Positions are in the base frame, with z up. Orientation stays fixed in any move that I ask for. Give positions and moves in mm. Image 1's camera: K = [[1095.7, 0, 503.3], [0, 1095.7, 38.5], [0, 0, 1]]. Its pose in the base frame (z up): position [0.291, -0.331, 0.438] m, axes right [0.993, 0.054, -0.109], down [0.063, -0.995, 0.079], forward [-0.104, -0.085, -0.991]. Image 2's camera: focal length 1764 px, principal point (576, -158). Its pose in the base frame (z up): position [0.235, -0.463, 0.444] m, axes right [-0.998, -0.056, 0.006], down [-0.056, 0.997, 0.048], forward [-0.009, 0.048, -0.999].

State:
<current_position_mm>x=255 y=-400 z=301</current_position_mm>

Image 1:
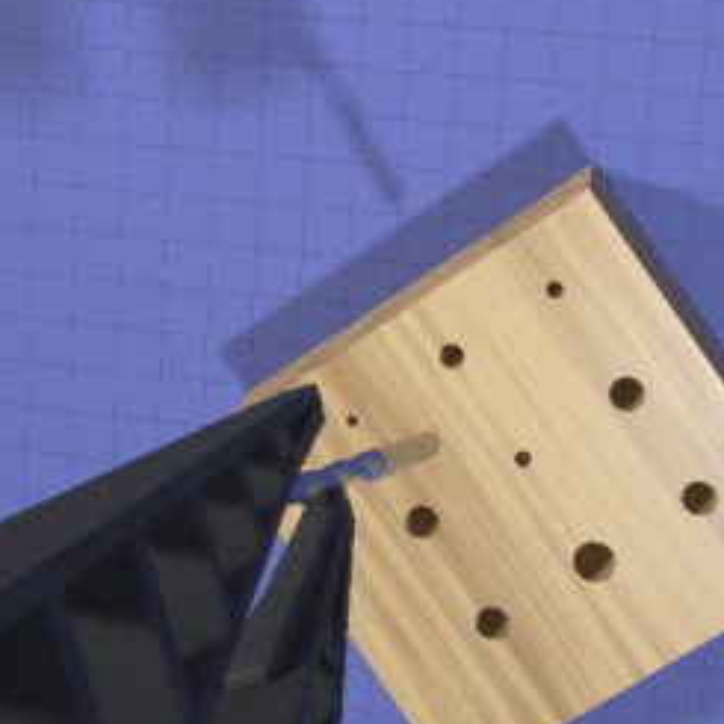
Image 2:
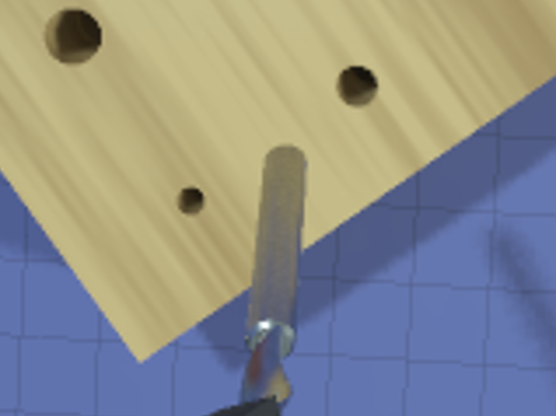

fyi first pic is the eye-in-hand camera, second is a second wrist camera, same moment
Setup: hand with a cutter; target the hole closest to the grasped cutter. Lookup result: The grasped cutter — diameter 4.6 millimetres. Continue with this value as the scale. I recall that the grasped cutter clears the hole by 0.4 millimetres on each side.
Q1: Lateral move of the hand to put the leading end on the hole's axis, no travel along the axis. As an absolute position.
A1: x=252 y=-400 z=301
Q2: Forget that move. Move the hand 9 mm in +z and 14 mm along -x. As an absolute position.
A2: x=241 y=-400 z=310
